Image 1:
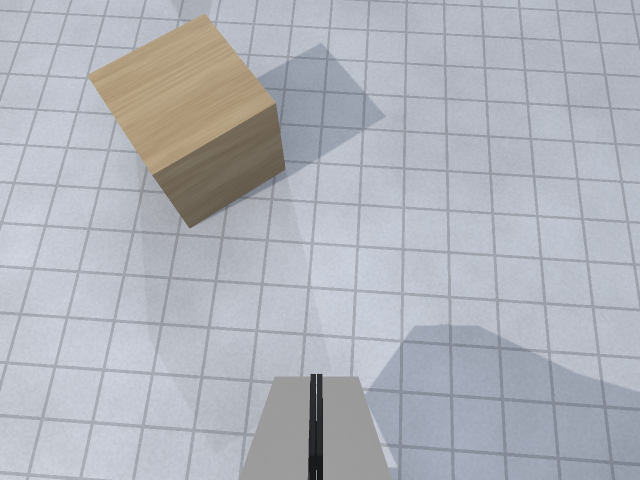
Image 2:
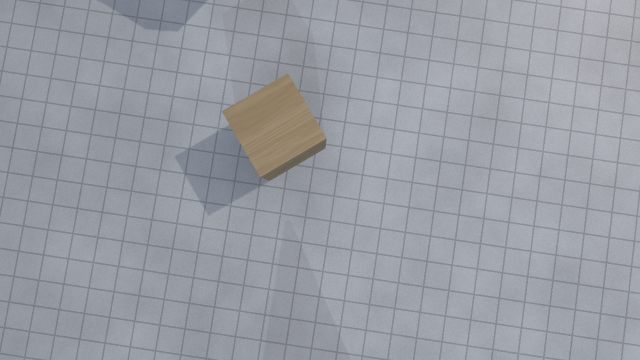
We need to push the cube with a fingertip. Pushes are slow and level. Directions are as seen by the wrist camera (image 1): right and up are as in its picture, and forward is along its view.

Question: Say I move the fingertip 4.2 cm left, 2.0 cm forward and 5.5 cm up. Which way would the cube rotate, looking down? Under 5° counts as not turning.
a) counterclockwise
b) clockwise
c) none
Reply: b

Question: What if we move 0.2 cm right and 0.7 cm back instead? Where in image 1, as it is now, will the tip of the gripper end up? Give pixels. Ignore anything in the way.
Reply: (327, 417)
